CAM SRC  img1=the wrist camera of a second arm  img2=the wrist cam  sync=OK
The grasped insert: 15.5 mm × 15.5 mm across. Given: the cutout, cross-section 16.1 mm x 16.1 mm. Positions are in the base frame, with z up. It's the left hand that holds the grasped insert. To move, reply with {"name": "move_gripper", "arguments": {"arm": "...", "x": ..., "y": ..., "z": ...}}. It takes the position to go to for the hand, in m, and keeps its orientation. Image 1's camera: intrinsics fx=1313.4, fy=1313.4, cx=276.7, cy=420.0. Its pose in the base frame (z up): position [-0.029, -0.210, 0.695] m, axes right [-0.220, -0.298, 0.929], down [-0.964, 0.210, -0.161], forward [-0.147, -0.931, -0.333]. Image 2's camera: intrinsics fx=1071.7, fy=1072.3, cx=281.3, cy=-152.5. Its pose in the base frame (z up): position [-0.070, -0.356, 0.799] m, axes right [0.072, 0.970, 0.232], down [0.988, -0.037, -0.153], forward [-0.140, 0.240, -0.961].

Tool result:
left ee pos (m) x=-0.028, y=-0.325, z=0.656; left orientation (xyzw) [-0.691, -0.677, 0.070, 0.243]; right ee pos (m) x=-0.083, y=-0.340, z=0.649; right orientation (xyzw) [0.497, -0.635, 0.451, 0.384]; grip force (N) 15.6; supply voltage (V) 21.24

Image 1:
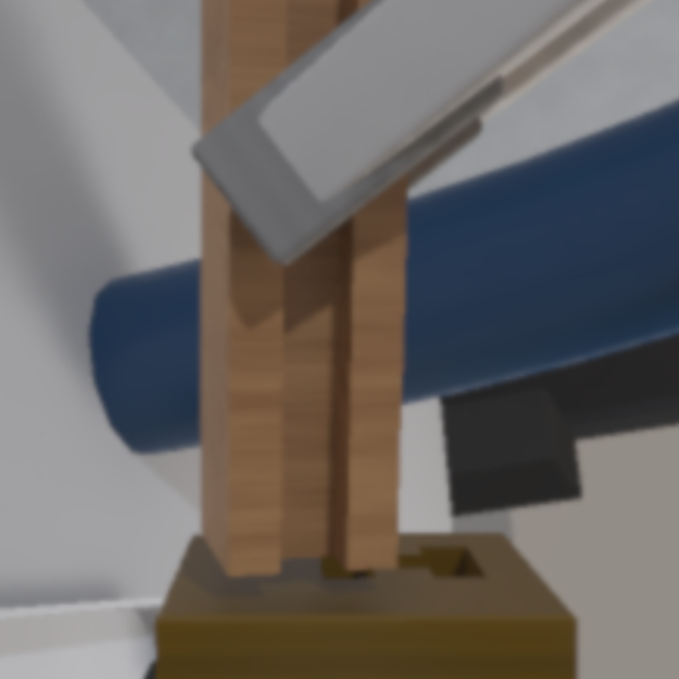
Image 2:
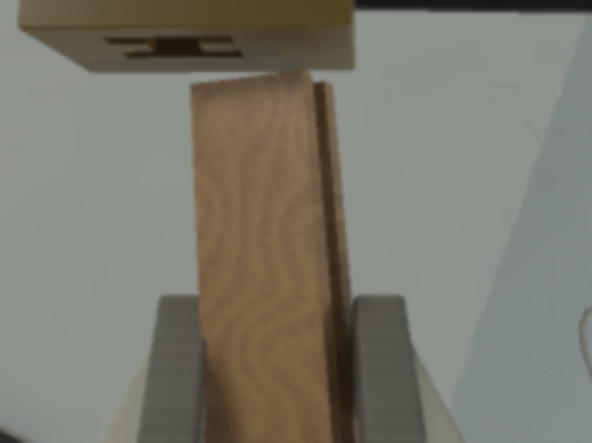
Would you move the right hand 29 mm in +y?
{"name": "move_gripper", "arguments": {"arm": "right", "x": -0.083, "y": -0.311, "z": 0.649}}
